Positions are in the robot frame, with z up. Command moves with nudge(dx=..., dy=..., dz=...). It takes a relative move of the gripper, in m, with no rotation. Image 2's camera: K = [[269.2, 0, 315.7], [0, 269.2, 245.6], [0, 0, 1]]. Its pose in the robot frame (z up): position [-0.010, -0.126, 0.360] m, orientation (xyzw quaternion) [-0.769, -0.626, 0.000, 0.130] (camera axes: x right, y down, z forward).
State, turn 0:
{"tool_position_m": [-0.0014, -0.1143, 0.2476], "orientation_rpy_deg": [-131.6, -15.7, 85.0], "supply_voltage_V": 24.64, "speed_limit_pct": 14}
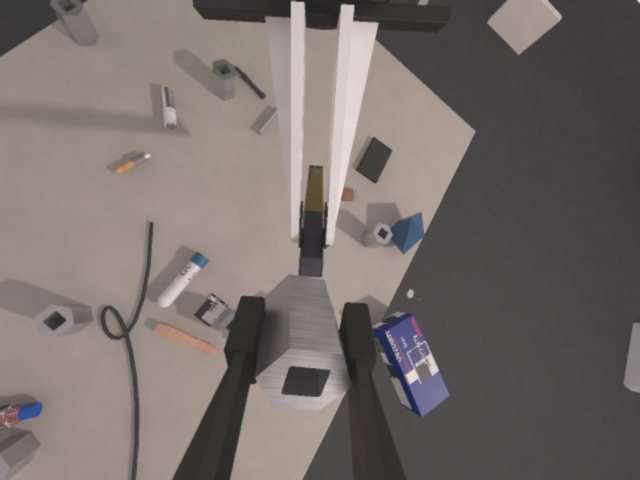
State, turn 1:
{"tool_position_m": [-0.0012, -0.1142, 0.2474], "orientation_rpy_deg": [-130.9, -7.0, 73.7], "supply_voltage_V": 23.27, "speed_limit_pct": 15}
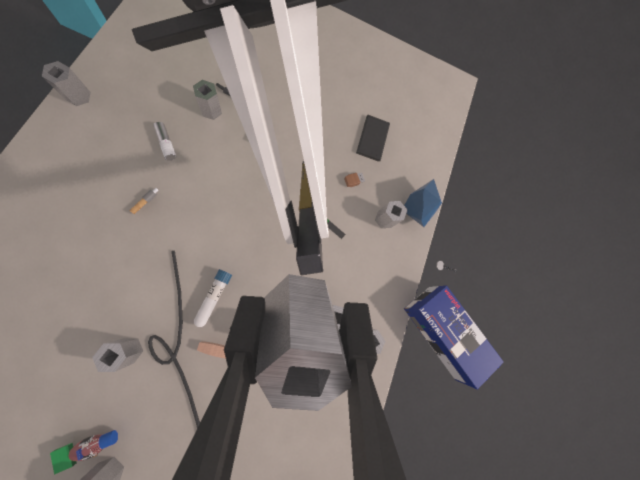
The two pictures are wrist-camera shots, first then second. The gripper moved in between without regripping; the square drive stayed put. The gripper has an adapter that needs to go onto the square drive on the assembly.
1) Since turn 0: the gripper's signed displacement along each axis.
[0.0002, 0.0001, -0.0002]
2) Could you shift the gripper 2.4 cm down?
nudge(dx=0.0000, dy=0.0000, dz=-0.0240)
